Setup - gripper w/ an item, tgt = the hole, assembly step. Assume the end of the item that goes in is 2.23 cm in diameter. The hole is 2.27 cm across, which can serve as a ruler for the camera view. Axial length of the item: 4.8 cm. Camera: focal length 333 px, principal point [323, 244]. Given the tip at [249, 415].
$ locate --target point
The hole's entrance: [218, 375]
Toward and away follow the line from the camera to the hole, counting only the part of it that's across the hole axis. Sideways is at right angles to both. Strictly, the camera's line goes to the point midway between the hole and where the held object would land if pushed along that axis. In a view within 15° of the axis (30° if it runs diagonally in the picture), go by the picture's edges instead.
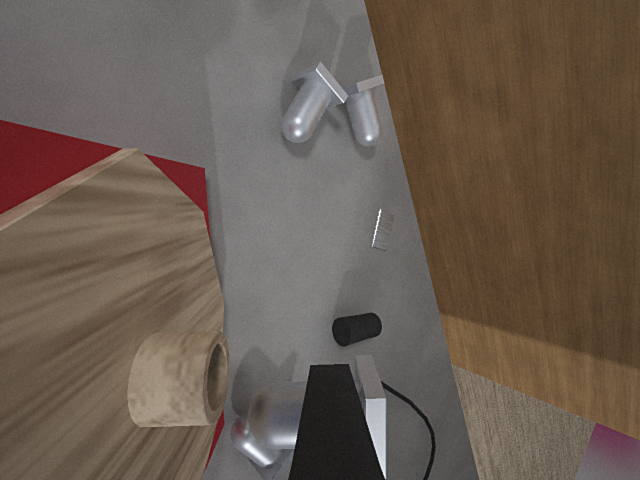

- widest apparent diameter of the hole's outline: 69 px
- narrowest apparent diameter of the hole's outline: 19 px
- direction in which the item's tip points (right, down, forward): [-1.00, 0.03, -0.01]
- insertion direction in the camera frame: [-1.00, 0.03, -0.01]
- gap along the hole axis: 9.3 mm
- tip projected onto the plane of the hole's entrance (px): [224, 415]
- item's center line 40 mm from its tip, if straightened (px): [356, 411]
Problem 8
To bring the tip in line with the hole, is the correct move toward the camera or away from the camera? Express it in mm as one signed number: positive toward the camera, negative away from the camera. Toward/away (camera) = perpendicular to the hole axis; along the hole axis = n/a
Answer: 12.2
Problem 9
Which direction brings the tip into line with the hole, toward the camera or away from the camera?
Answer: toward
